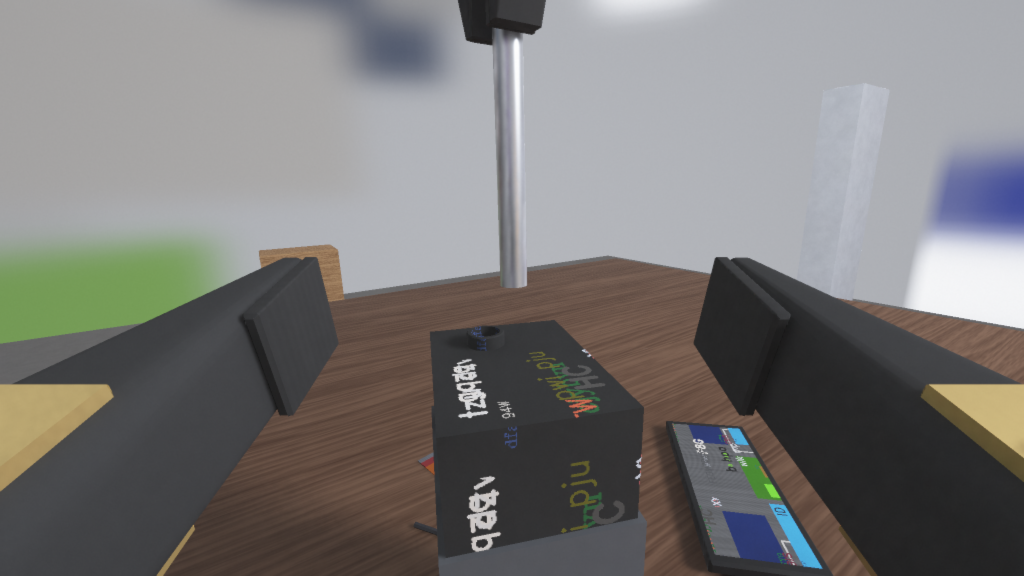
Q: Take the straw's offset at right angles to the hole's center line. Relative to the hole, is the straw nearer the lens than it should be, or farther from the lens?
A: Farther

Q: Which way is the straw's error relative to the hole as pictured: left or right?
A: Right

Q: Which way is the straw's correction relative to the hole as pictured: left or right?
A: Left
